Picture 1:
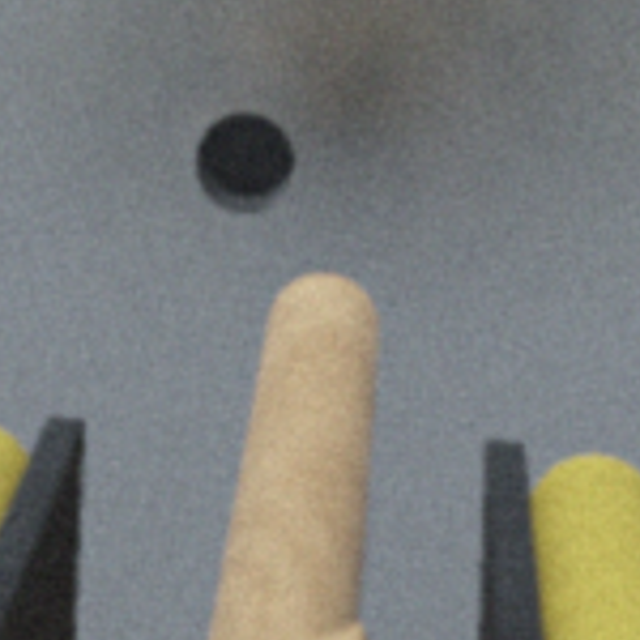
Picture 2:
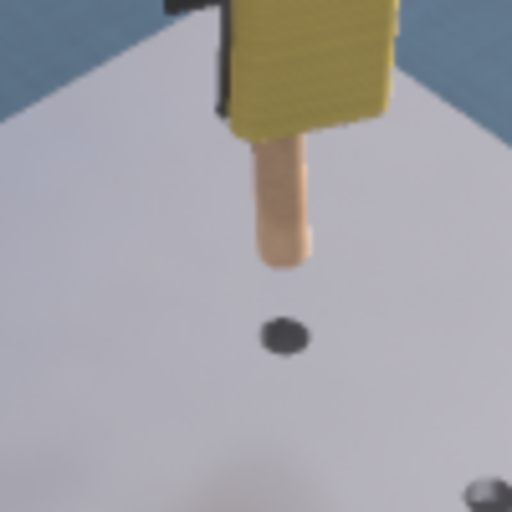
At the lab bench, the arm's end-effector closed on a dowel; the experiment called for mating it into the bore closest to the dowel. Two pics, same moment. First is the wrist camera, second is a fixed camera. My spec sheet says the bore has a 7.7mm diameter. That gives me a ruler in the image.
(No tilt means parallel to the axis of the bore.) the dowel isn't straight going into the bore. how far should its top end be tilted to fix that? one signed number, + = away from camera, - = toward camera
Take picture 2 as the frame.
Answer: +1.7°

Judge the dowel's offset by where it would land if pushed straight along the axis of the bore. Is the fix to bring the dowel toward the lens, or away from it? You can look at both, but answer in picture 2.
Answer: Away from the lens, 9 mm.

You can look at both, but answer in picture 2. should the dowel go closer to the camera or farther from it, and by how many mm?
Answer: farther from the camera, 9 mm

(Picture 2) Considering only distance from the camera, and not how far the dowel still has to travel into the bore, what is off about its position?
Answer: It is too close to the camera

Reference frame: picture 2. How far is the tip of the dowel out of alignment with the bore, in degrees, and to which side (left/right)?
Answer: 4.5 degrees, right

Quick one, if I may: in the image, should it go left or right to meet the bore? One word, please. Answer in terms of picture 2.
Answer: right

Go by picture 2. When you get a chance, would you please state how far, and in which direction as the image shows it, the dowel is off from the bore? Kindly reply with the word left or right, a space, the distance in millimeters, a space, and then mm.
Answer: left 1 mm
